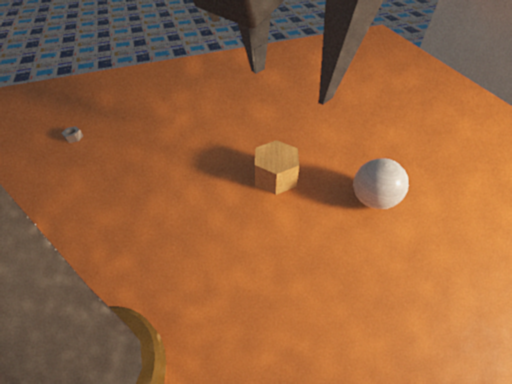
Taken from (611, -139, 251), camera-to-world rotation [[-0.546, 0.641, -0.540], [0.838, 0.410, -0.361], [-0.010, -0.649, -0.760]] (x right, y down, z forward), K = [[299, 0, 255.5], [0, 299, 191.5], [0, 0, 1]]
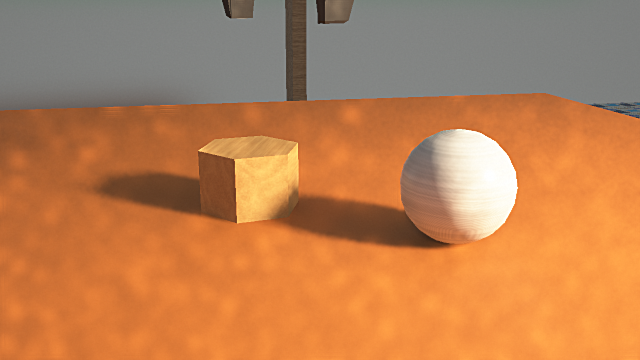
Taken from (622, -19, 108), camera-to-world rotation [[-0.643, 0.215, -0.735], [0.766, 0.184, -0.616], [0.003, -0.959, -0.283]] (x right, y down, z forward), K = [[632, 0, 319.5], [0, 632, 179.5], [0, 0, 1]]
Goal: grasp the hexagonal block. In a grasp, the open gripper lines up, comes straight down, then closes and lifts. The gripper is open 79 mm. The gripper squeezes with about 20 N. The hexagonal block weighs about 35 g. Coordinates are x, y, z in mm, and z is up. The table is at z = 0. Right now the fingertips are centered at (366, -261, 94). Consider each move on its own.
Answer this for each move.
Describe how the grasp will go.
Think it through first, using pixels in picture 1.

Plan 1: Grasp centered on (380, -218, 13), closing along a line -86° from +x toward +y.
Open fingertips: (279, 156) and (345, 180)
Their height above the table: 13 mm
Way in: a finger hits the hexagonal block at (281, 142).
Answer: A finger hits the hexagonal block on the way in.

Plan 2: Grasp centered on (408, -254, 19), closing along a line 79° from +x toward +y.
Open fingertips: (245, 150) and (299, 185)
Their height above the table: 19 mm
Way in: clear.
The fingers overlap it by 13 mm from their tips.
Width at the pads: 50 mm
Once gripped, the pads press on it about 10° from head-on.
Weight: about 35 g
Center of mass: (276, 167), 6 mm horizontally from the middle of where it's gripped
The pads can hold that.
Answer: It's held firmly, and lifts cleanly.

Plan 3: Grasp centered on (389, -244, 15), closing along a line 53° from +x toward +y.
Open fingertips: (274, 141) and (303, 187)
Their height above the table: 15 mm
Way in: clear.
The fingers overlap it by 18 mm from their tips.
Width at the pads: 45 mm
Once gripped, the pads press on it about 5° from head-on.
Weight: about 35 g
Center of mass: (276, 167), 15 mm horizontally from the middle of where it's gripped
The pads can hold that.
Answer: It's held firmly, and lifts cleanly.

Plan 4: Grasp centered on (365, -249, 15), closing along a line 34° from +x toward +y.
Open fingertips: (290, 129) and (297, 174)
Their height above the table: 15 mm
Way in: a finger hits the hexagonal block at (298, 163).
Answer: A finger hits the hexagonal block on the way in.

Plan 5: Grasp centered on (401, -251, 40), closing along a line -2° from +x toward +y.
Open fingertips: (256, 172) and (297, 130)
Their height above the table: 40 mm
Way in: clear.
Between the pads: nothing. They close 8 mm short of it.
Answer: The fingers miss it, and close on air.

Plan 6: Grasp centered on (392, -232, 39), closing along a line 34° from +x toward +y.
Open fingertips: (294, 129) and (302, 180)
Their height above the table: 39 mm
Way in: clear.
Between the pads: nothing. They close 6 mm short of it.
Answer: The fingers miss it, and close on air.
